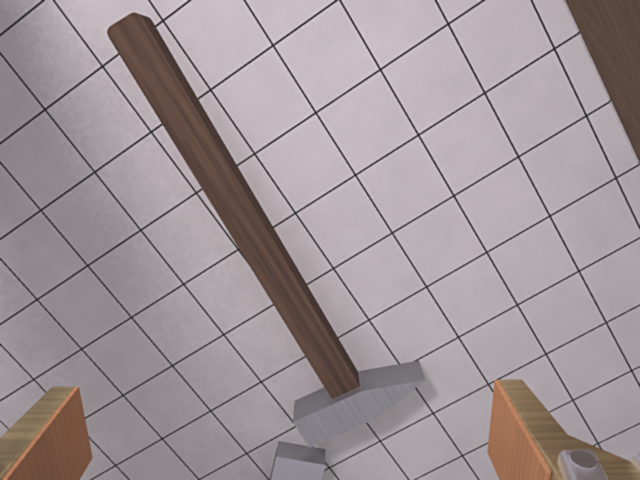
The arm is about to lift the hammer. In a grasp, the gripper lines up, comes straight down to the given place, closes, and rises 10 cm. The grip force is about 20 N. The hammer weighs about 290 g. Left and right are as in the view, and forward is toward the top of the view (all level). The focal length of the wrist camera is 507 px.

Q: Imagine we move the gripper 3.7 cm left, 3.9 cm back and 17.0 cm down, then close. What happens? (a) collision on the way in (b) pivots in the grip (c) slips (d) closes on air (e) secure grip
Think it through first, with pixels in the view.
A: Open fingertips: (159, 292) and (331, 289)
Their height above the table: 0.8 cm
Way in: clear.
The fingers overlap it by 0.8 cm from their tips.
Width at the pads: 4.2 cm
Once gripped, the pads press on it head-on.
Weight: about 290 g
Center of mass: (334, 376), 6.5 cm horizontally from the middle of where it's gripped
The pads can hold that.
Answer: e

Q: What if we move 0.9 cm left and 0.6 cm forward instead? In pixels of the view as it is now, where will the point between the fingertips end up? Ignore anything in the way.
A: (252, 400)

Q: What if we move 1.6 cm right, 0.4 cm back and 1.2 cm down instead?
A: (347, 403)

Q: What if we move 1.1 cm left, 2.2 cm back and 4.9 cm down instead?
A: (267, 383)

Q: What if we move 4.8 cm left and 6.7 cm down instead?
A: (172, 305)

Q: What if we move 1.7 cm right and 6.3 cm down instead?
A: (343, 309)

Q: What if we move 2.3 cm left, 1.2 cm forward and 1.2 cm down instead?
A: (203, 353)

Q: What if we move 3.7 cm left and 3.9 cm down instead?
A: (180, 341)
